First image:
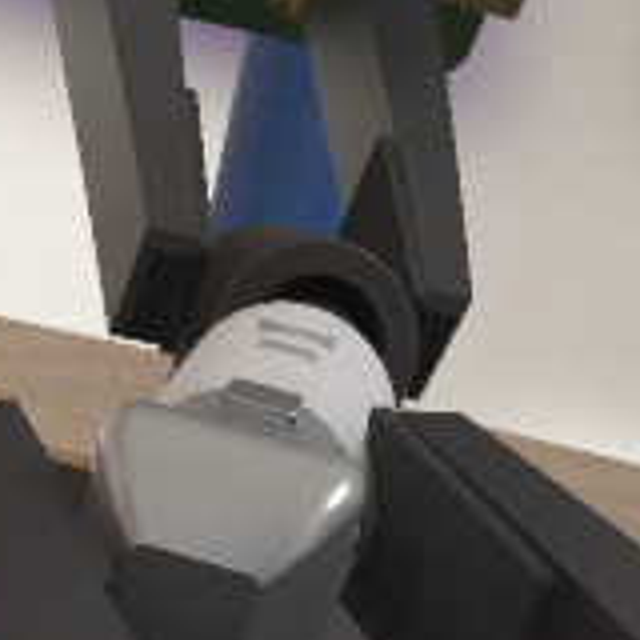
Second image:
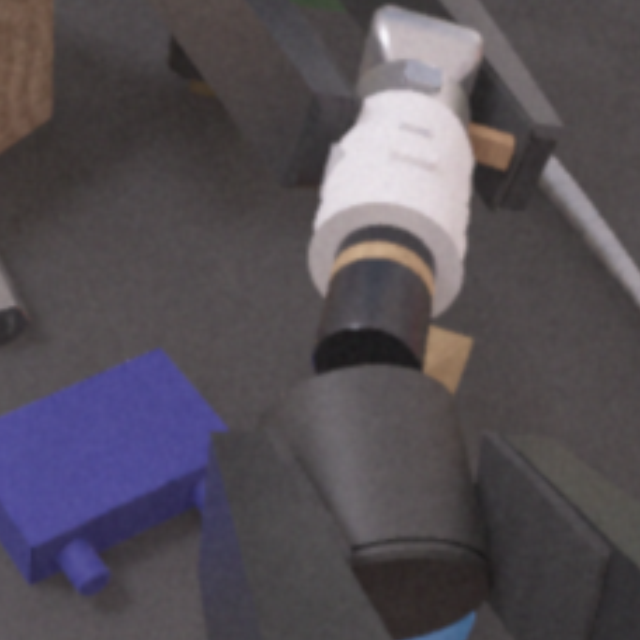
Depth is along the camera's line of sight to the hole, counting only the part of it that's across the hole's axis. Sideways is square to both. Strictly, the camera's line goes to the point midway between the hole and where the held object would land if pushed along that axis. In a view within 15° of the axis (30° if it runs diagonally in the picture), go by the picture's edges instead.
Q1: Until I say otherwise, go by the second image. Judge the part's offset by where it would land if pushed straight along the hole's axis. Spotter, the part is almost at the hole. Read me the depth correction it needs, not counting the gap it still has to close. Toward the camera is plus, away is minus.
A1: +2.4 mm
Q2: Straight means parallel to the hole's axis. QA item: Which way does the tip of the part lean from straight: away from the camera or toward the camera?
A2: The tip leans 16° toward the camera.
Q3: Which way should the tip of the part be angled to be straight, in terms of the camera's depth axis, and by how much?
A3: Away from the camera, 16°
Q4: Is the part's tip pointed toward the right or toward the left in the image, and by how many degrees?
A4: Toward the left, 15°
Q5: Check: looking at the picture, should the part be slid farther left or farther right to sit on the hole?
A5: Farther left
